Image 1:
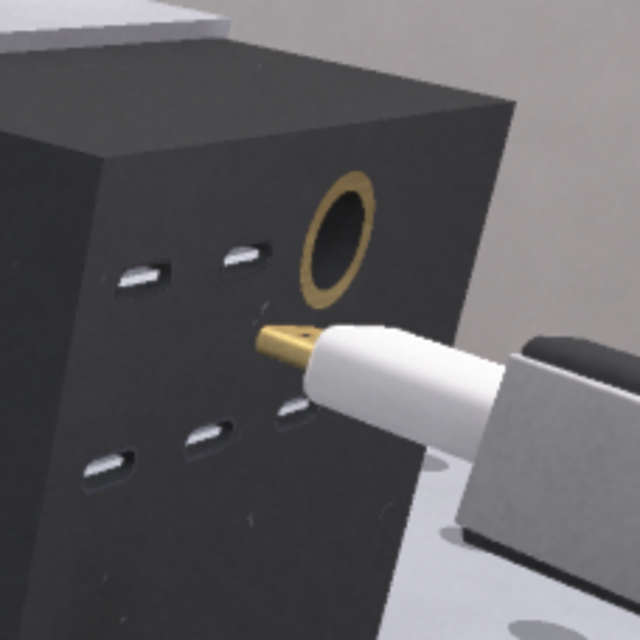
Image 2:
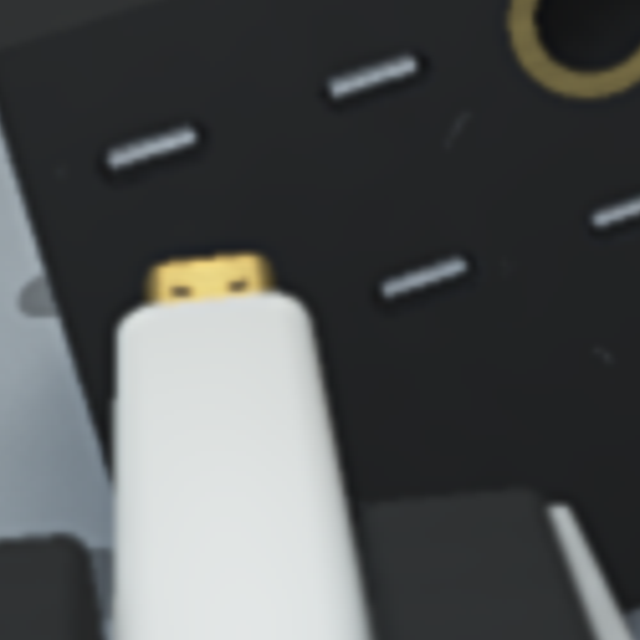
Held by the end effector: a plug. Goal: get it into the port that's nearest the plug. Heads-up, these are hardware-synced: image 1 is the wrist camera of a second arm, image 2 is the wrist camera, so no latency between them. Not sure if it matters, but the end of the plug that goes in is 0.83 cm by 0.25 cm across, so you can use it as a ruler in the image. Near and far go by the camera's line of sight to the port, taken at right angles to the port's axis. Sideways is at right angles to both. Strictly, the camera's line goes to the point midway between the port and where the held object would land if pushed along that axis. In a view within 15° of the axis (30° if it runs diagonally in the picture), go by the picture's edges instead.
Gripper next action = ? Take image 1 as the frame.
Tilt the plug's back end 3° toward the top of the picture and 10° to the far side, pivoting on its tip. Twist it 6° counterclockwise, as seen from its back end. Move the plug 1.3 mm toward the top of the picture and 0.8 mm to the near side. Then push it straight in.
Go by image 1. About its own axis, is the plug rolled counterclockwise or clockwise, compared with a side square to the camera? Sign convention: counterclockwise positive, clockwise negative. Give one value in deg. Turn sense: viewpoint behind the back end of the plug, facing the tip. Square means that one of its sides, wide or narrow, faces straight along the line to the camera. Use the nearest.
11
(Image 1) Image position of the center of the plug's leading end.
(285, 339)
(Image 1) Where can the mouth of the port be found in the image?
(145, 281)
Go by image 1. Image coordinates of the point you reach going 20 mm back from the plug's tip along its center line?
(476, 409)
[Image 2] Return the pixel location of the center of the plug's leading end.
(209, 275)
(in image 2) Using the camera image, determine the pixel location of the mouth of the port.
(154, 154)
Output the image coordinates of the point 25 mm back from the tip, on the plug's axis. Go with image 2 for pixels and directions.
(236, 579)
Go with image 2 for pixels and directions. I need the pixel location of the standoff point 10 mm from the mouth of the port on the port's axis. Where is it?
(182, 222)
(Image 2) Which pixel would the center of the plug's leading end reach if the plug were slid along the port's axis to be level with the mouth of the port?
(165, 169)
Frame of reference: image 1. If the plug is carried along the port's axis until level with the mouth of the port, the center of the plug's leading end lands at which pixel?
(144, 297)
